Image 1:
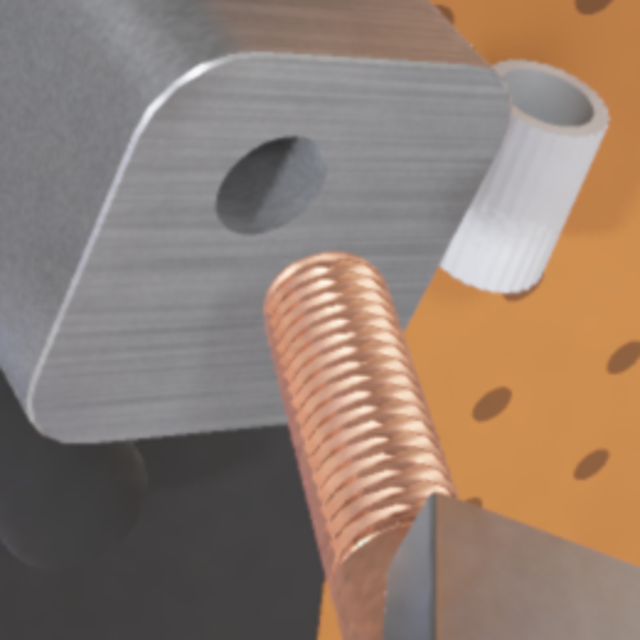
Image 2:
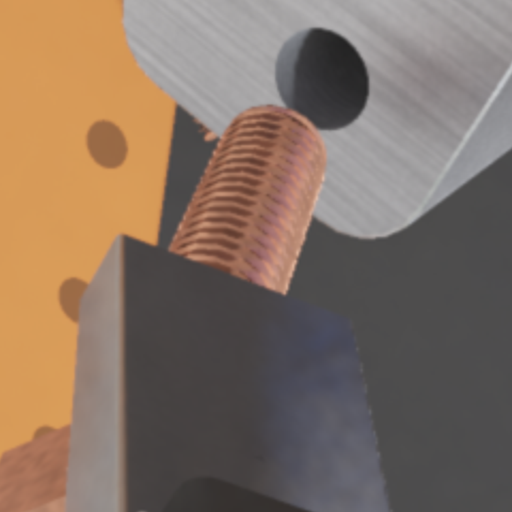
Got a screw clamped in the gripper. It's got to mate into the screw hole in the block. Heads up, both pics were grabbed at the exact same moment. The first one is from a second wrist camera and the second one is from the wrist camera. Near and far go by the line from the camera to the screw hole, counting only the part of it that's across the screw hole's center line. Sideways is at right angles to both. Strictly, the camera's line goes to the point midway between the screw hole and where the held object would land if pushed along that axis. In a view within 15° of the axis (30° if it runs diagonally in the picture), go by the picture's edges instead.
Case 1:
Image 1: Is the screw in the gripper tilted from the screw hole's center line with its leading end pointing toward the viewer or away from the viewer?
away
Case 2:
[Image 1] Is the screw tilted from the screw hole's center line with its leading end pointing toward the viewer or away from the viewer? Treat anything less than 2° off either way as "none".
away
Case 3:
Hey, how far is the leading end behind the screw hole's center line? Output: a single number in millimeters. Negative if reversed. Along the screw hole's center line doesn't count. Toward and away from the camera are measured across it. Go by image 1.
-4.2
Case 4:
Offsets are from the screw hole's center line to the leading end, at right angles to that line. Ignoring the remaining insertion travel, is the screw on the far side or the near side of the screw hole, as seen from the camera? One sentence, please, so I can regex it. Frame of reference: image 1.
It is on the near side.
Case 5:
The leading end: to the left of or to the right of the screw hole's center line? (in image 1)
left
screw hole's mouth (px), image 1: (272, 186)
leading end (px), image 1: (324, 300)
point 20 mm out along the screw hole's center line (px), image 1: (370, 316)
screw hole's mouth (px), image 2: (321, 79)
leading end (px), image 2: (274, 151)
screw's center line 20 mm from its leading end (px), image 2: (235, 249)
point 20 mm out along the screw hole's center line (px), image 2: (237, 121)
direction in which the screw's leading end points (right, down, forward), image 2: [0.27, -0.34, 0.90]
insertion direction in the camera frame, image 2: [0.56, -0.14, 0.82]
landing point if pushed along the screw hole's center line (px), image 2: (349, 109)
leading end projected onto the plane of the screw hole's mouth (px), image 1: (235, 179)
